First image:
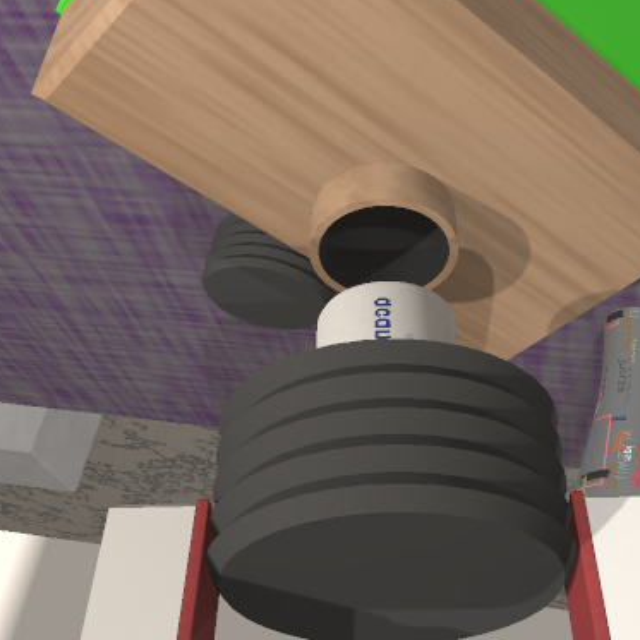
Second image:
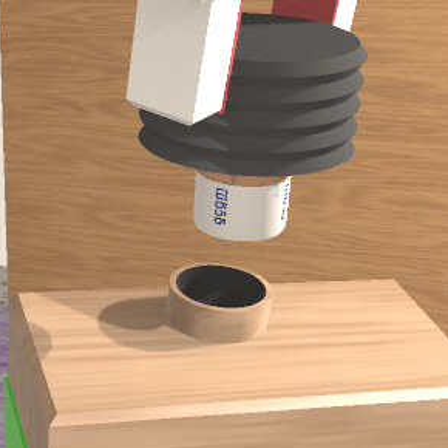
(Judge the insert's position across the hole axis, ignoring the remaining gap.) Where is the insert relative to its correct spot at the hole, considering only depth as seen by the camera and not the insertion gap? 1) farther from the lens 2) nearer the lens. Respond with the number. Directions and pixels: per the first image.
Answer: 2

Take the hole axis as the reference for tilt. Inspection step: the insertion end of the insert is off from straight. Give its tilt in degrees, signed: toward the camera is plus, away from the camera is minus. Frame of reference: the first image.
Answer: 4°

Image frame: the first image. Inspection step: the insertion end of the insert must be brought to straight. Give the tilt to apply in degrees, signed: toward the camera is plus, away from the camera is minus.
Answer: -4°
